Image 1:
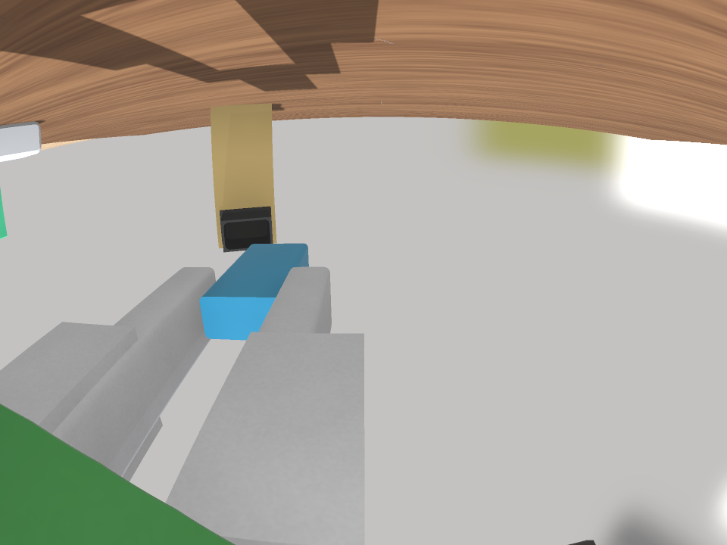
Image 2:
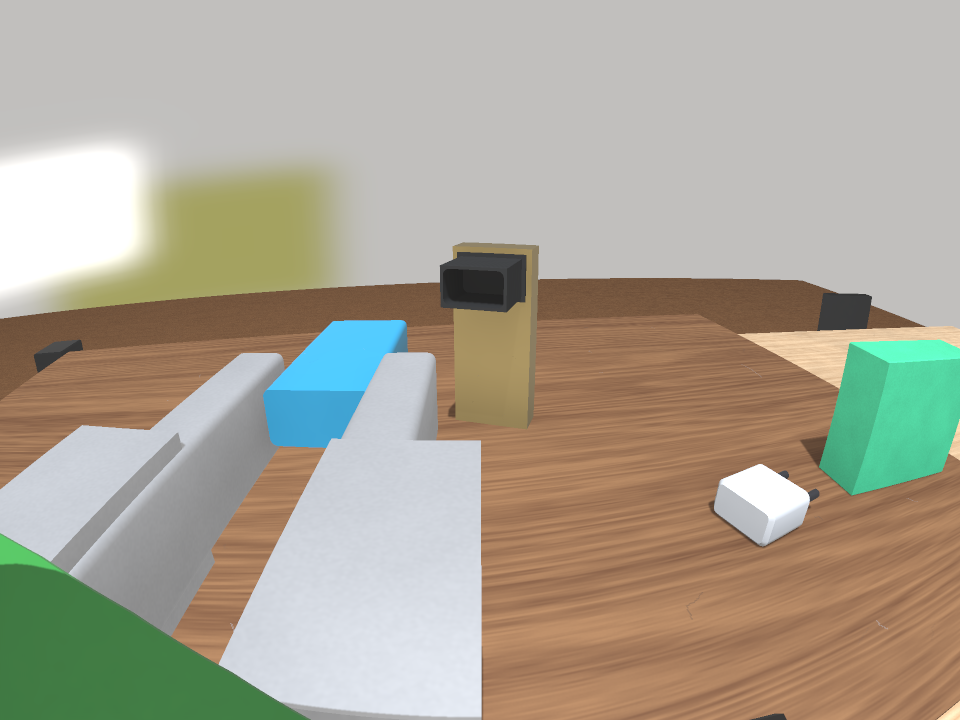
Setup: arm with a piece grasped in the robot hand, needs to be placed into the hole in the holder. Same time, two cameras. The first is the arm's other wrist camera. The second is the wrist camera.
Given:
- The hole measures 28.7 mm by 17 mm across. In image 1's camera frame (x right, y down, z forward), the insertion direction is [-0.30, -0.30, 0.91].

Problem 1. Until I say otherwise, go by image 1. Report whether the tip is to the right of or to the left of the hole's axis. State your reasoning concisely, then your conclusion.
Tip at (279, 259), hole at (247, 234)
Gap along the axis ≈ 73.4 mm
Pushed straight in, it lands at (267, 227)
Its miss has a component of 20.8 px to the right
Scale that way ≈ 1.6 px/mm
Offset = 20.8 / 1.6 = 13.0 mm
Final answer: Right

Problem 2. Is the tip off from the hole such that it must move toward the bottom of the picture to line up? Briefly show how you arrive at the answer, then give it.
Tip at (279, 259), hole at (247, 234)
Gap along the axis ≈ 73.4 mm
Pushed straight in, it lands at (267, 227)
Its miss has a component of 5.9 px toward the top of the picture
Scale that way ≈ 1.58 px/mm
Offset = 5.9 / 1.58 = 3.7 mm
Final answer: Yes

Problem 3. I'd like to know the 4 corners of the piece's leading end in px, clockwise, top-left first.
(249, 243), (307, 243), (309, 275), (252, 275)

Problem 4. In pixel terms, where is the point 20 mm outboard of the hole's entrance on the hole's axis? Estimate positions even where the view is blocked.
(248, 242)

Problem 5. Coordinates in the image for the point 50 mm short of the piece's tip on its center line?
(250, 304)

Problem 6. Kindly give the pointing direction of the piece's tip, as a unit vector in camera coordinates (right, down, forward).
[0.00, -0.33, 0.94]

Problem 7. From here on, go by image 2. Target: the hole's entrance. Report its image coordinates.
(472, 288)

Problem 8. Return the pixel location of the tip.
(368, 341)

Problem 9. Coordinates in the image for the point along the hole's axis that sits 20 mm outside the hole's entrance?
(457, 298)

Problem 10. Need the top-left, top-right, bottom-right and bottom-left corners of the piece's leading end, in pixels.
(329, 320), (406, 320), (408, 362), (333, 362)

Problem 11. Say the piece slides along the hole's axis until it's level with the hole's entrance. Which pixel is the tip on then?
(445, 294)
